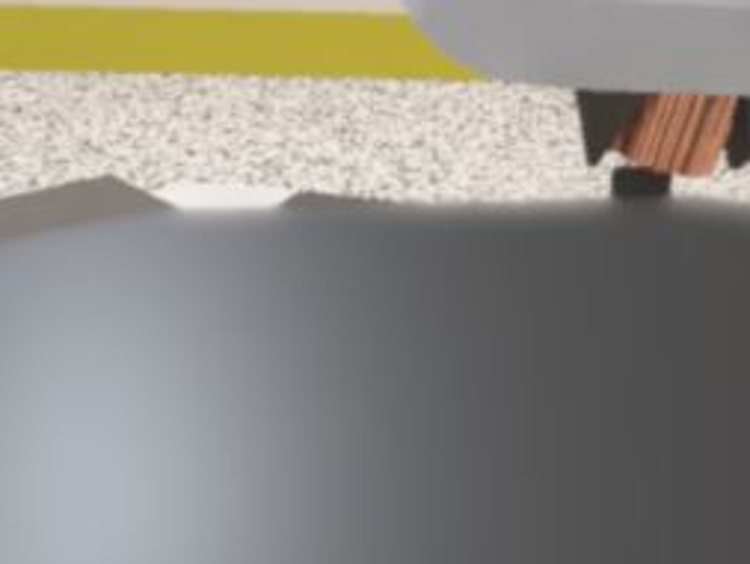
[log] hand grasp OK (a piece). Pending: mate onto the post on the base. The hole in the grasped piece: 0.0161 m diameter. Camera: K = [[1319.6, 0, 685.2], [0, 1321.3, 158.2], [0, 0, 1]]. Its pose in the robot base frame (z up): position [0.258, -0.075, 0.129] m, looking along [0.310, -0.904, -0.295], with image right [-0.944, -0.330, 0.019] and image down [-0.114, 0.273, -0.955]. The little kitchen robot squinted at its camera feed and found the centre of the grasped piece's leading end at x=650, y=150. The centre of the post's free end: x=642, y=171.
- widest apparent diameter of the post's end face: 61 px
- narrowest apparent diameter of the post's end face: 15 px
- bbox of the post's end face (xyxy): [611, 164, 672, 180]
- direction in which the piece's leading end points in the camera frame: [-0.33, 0.91, 0.25]
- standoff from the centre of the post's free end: 5.9 mm
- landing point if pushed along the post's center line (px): x=647, y=178
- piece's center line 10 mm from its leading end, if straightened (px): x=654, y=102
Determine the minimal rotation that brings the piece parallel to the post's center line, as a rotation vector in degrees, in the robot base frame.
[-3, 14, 1]
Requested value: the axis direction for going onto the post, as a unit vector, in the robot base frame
[0.06, 0.09, -0.99]
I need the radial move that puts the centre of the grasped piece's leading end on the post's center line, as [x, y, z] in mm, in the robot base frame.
[2.7, -4.0, -0.2]
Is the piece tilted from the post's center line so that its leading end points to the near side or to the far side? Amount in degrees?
2 degrees to the far side
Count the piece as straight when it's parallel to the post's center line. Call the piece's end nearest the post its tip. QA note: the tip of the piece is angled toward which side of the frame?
Left
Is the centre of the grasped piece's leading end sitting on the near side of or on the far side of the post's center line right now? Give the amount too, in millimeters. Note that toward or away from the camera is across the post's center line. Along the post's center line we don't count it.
Unclear from this view: probably between 10.0 mm to the near side and 1.0 mm to the far side. I'd look again from closer, or from another side.
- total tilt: 14 degrees
